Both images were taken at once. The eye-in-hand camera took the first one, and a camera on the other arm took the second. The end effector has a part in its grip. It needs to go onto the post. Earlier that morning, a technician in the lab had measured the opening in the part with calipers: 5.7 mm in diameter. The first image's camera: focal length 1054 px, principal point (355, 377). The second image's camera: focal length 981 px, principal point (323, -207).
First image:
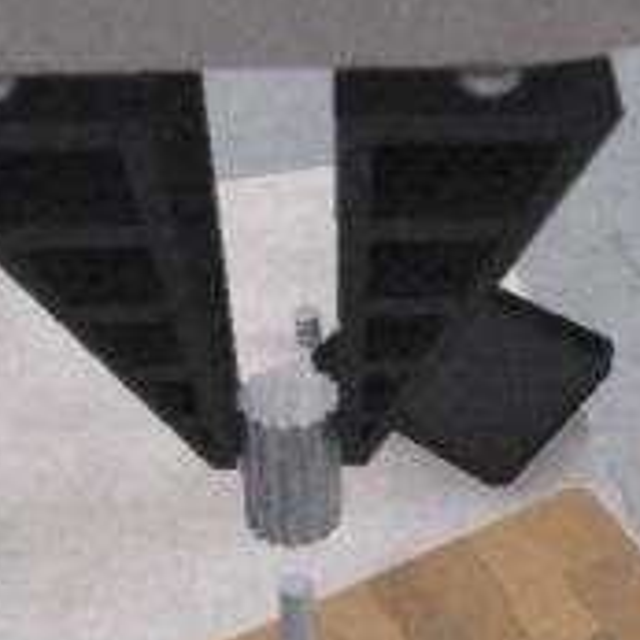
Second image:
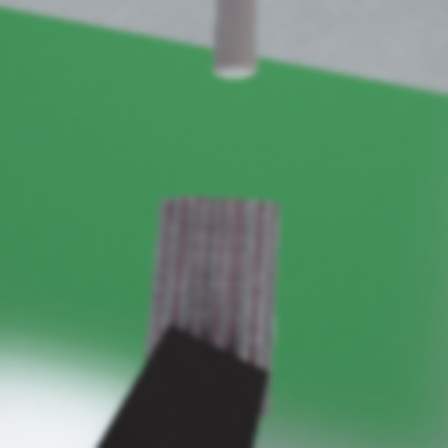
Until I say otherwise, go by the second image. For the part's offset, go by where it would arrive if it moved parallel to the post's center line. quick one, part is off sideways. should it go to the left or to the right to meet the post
to the right
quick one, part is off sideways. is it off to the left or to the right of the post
to the left
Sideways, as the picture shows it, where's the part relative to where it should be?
Too far left
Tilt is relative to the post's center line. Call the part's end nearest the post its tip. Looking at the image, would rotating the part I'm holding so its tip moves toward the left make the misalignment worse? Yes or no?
No
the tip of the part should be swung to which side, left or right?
left
